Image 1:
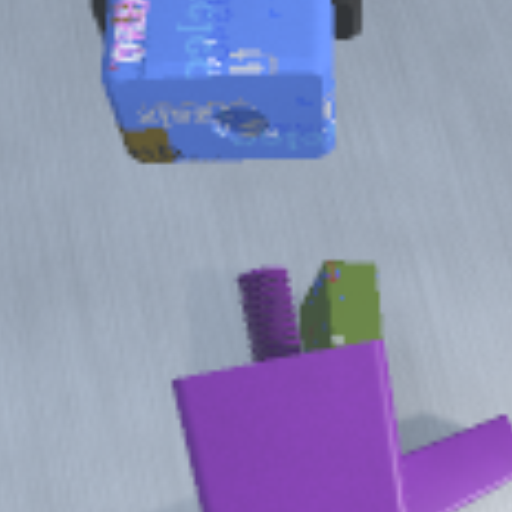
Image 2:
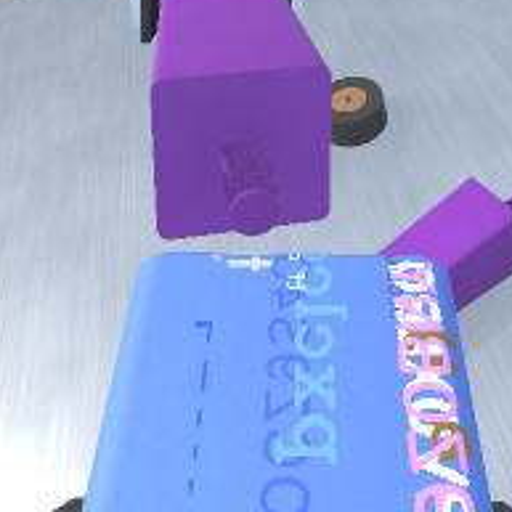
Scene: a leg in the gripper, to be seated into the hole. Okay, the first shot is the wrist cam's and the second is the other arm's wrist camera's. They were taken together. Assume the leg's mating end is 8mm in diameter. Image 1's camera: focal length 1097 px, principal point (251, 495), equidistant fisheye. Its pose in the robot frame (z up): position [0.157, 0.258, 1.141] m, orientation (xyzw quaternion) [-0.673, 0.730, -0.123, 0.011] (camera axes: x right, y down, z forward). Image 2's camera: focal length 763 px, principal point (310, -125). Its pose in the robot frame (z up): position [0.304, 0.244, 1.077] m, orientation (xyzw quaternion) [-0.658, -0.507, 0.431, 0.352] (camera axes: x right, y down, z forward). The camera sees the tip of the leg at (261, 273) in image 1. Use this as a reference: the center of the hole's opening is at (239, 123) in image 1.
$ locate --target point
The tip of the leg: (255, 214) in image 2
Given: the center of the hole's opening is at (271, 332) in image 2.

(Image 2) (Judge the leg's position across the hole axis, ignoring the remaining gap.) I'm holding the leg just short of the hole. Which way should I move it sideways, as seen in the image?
Right.
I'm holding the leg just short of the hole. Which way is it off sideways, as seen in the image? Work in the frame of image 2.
Left.
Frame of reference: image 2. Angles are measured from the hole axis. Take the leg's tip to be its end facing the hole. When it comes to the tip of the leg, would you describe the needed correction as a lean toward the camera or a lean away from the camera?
Away
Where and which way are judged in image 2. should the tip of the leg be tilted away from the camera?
yes
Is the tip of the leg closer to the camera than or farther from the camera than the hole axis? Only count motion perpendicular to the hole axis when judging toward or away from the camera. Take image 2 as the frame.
Farther
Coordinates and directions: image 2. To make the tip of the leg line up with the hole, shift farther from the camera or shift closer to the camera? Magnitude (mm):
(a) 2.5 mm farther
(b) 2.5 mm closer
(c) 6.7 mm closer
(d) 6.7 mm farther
c
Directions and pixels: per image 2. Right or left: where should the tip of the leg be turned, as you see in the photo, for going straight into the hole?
left
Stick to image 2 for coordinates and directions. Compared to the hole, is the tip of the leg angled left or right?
Right.
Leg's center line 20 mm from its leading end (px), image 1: (287, 405)
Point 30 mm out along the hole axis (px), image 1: (234, 304)
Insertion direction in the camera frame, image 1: [0.02, -0.97, 0.23]
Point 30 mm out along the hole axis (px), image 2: (279, 141)
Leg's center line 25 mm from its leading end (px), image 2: (238, 122)
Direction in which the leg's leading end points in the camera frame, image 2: [0.19, 0.23, -0.96]
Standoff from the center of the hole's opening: 22.3 mm
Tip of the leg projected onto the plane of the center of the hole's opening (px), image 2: (244, 368)
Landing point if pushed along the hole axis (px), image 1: (263, 145)
